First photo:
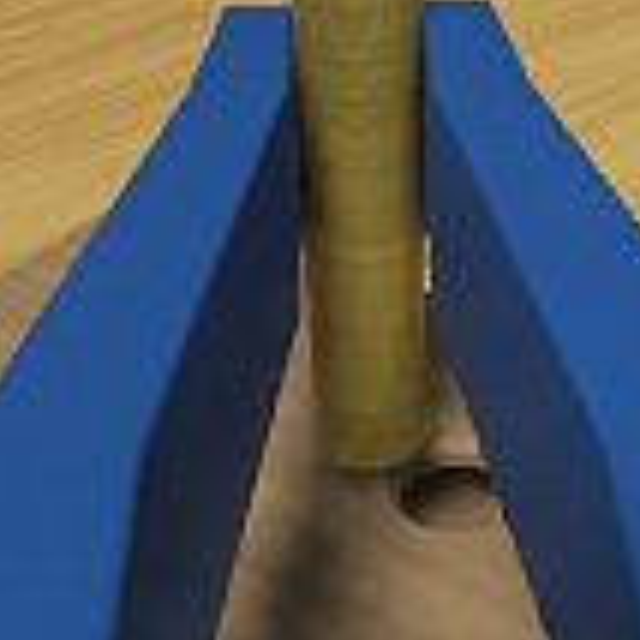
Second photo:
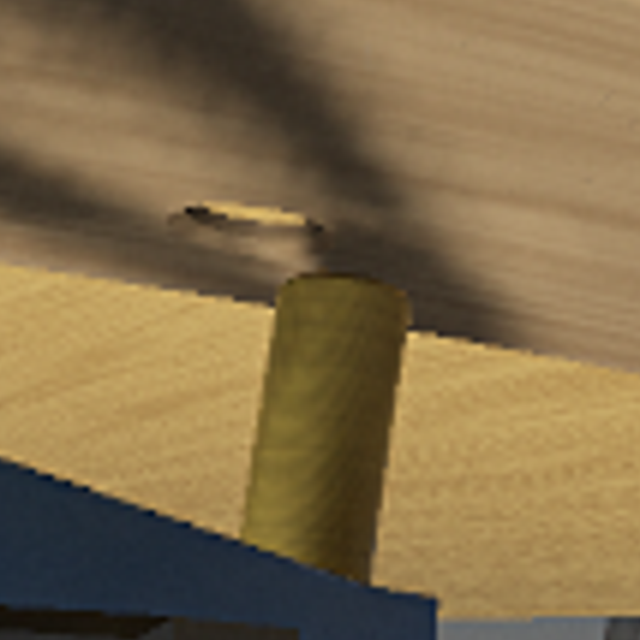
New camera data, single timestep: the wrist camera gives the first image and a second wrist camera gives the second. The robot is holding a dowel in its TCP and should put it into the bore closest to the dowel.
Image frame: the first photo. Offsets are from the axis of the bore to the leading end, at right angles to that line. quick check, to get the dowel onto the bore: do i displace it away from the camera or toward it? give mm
toward the camera, 2.0 mm
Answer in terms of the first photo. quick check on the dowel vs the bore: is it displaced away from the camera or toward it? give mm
away from the camera, 2.0 mm
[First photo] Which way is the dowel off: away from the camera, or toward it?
away
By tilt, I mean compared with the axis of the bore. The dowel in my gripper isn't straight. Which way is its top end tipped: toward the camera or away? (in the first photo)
Toward the camera.
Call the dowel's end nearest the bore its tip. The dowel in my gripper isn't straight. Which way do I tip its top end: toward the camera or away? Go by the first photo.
Away from the camera.
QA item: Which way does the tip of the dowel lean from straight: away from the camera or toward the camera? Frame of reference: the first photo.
The tip leans 2° away from the camera.
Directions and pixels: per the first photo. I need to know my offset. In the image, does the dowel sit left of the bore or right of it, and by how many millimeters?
Left of it, 8.3 mm
